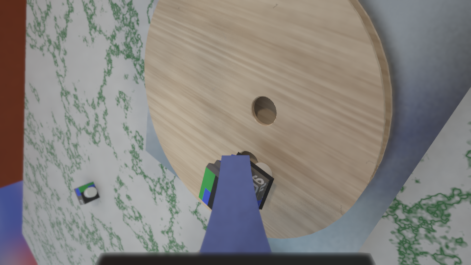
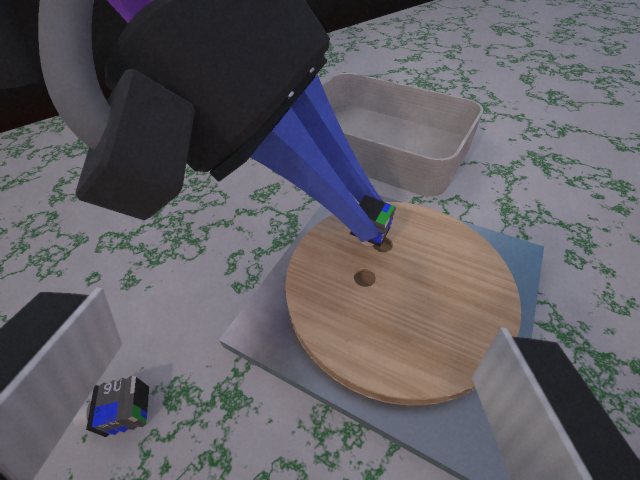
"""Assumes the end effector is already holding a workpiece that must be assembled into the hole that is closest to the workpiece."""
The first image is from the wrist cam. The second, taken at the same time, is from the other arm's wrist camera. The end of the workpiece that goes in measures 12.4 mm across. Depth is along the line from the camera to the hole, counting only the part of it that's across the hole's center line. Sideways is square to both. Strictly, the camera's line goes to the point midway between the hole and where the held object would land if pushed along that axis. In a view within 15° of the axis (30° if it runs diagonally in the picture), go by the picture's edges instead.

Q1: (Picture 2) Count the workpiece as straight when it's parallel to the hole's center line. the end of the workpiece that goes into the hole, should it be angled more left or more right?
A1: right
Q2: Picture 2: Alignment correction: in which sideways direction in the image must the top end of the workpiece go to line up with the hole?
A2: Left
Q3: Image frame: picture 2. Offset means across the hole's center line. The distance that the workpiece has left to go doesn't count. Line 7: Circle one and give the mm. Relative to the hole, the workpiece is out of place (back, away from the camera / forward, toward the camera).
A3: Back, away from the camera, 1.8 mm
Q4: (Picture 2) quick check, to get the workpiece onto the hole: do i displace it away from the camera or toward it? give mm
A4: toward the camera, 1.8 mm
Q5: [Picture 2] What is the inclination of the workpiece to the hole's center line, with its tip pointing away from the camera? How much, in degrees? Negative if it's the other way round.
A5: 4.1
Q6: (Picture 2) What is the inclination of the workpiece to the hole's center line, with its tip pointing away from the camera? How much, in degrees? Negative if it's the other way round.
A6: 4.1
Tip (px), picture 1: (263, 173)
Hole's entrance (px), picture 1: (247, 163)
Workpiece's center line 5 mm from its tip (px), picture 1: (257, 176)
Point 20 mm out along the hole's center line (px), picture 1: (223, 178)
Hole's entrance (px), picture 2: (382, 244)
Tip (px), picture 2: (368, 239)
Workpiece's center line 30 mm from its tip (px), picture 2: (374, 211)
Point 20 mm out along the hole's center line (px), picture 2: (385, 224)
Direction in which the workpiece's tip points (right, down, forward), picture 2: [-0.01, 0.58, 0.81]
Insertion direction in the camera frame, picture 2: [0.03, 0.64, 0.76]
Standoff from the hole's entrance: 1.0 mm
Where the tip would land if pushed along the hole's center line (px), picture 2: (368, 240)
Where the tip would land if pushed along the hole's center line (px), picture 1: (264, 173)
